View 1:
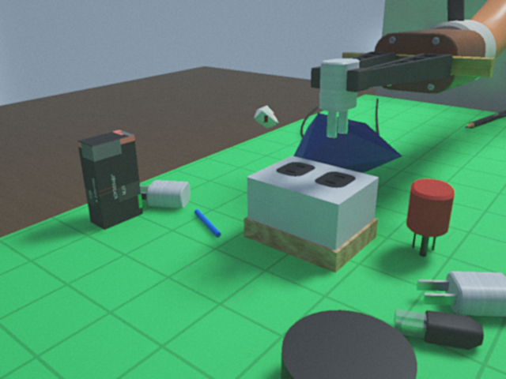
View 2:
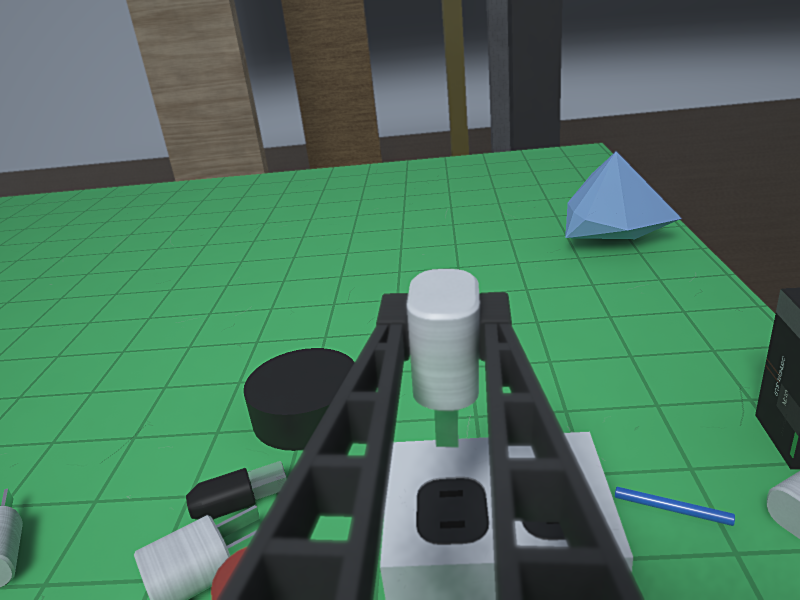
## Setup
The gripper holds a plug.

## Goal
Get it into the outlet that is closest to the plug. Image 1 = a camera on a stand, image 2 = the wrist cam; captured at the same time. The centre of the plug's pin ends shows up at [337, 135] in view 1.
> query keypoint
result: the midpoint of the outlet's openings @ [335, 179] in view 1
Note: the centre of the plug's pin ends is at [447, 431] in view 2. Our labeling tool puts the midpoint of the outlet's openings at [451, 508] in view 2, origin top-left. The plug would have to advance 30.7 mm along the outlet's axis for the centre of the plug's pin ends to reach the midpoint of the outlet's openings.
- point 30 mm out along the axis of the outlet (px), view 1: [338, 136]
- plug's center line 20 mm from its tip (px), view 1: [338, 104]
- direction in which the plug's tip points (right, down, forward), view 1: [0.02, 0.94, 0.35]
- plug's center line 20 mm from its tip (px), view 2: [446, 375]
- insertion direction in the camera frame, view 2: [0.10, 0.88, 0.46]
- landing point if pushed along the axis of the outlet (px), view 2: [454, 508]
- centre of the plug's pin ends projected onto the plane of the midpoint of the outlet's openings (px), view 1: [334, 179]
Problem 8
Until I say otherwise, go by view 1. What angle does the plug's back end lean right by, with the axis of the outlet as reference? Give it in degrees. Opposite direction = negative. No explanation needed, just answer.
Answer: -1
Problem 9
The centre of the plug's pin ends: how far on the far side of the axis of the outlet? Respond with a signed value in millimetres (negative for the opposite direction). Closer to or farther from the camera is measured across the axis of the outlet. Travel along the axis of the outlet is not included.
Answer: 0.2
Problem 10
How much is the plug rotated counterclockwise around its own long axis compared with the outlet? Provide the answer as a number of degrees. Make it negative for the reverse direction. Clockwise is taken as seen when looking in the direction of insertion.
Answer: -3
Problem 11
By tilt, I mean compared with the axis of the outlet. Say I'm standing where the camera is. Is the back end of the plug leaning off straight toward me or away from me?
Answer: Away
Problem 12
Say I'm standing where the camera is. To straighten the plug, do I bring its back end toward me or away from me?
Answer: Toward
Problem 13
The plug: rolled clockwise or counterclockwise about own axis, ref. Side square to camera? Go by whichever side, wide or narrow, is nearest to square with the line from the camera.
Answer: clockwise
